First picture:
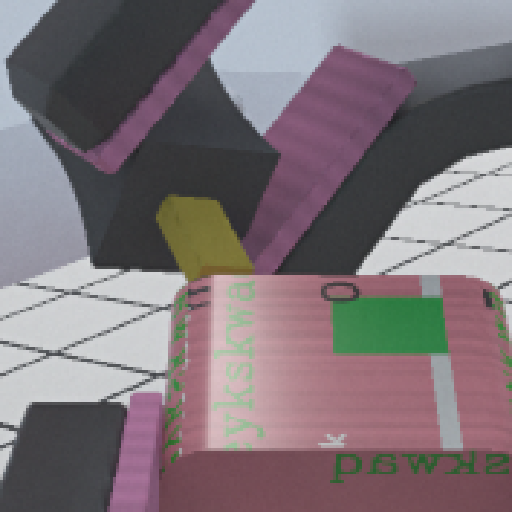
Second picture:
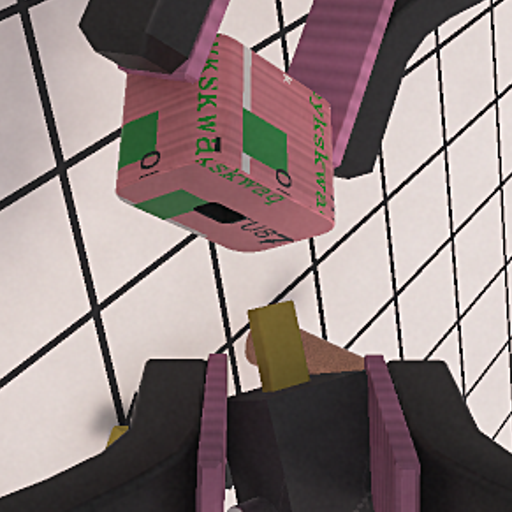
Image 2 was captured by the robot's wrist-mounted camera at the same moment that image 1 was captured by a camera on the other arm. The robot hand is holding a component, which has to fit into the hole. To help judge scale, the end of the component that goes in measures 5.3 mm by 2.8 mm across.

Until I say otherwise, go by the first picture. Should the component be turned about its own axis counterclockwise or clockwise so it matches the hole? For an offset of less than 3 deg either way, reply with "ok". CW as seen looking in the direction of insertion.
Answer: clockwise

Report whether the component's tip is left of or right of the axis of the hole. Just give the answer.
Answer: left

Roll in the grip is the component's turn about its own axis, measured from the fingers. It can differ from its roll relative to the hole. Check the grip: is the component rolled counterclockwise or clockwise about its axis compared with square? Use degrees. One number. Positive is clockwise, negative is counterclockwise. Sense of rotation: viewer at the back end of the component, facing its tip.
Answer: 30

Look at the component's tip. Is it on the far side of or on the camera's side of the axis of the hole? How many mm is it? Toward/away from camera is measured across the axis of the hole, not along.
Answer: camera's side, 0.4 mm

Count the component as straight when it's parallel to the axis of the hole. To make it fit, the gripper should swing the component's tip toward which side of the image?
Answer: Left

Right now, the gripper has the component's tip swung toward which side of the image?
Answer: Right
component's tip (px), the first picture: [223, 279]
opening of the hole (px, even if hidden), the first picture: [341, 361]
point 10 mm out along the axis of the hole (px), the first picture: [335, 267]
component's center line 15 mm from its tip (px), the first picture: [165, 168]
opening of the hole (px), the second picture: [219, 213]
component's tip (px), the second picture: [270, 305]
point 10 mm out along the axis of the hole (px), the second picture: [216, 299]
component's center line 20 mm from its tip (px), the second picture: [308, 490]
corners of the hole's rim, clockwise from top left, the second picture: [192, 208], [214, 201], [246, 217], [224, 224]
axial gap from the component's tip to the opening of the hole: 8.3 mm
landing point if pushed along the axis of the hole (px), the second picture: [269, 236]
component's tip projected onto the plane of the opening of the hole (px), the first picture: [220, 359]

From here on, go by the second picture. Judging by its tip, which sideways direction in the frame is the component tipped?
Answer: Left

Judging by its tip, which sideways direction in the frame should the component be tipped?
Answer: Right
